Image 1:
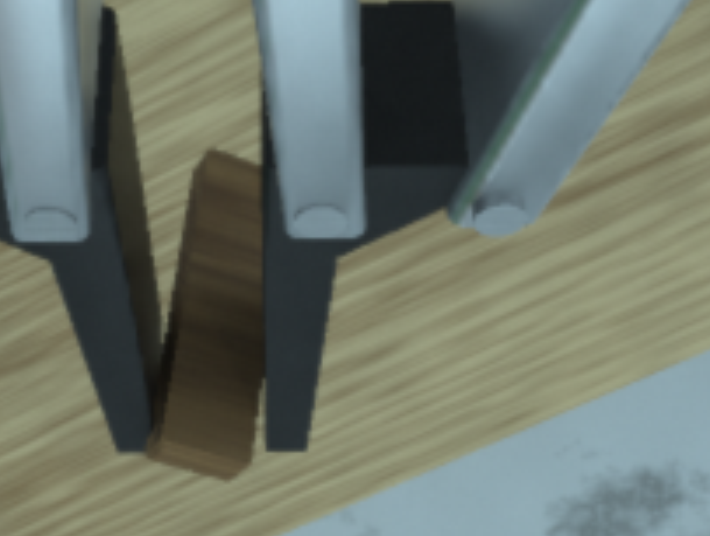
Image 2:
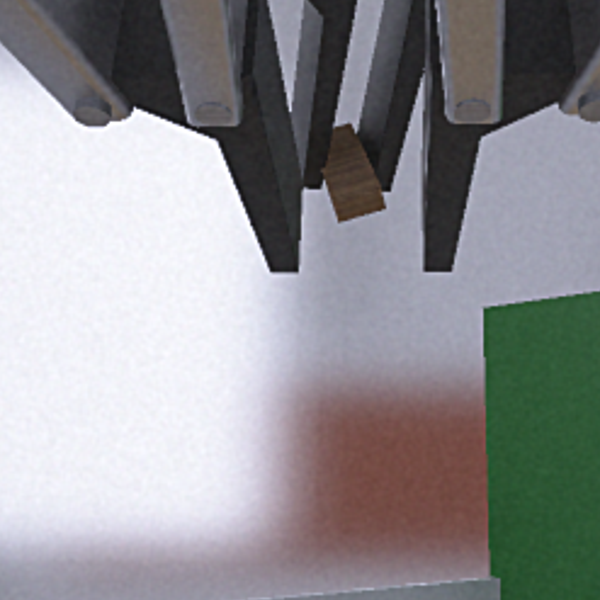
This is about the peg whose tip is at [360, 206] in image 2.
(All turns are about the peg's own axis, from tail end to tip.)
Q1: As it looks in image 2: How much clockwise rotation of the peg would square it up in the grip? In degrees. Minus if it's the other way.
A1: 24
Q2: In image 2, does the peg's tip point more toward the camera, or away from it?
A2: Toward
